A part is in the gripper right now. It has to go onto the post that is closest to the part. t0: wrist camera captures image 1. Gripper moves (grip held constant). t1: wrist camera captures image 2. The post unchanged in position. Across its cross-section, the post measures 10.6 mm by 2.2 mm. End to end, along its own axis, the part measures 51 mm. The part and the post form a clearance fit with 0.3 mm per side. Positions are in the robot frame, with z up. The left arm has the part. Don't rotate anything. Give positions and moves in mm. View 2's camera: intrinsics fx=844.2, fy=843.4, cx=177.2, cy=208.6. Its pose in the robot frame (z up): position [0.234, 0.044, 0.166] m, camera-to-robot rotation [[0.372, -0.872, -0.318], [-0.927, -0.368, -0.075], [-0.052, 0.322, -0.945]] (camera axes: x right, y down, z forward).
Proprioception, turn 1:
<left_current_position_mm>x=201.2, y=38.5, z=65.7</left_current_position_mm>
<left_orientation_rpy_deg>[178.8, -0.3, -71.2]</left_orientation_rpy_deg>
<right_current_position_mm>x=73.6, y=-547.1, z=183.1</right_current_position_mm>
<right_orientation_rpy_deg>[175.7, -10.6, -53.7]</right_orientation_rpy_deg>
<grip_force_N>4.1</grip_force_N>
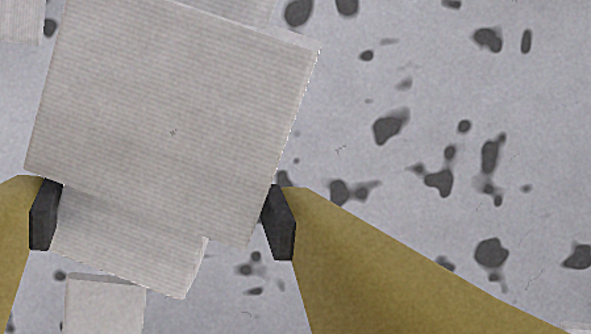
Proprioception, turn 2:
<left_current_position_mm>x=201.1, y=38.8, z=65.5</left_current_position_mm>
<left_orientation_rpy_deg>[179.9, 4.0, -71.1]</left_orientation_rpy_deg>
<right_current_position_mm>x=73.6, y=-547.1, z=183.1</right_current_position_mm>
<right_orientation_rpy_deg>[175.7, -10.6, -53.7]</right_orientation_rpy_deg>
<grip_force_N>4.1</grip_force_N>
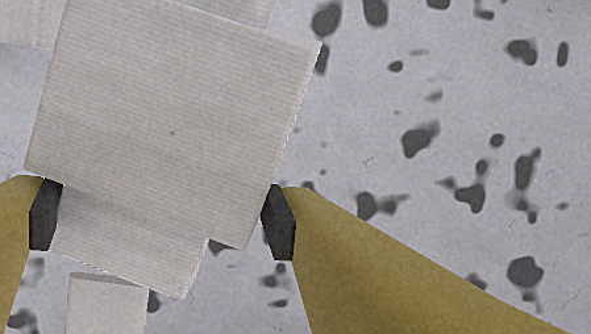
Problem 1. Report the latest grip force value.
4.1 N

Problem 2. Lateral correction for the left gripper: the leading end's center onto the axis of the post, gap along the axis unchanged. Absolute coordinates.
x=200.6, y=40.5, z=61.8

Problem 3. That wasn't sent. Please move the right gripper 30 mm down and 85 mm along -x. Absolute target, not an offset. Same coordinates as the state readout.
x=-11.4, y=-547.1, z=153.1
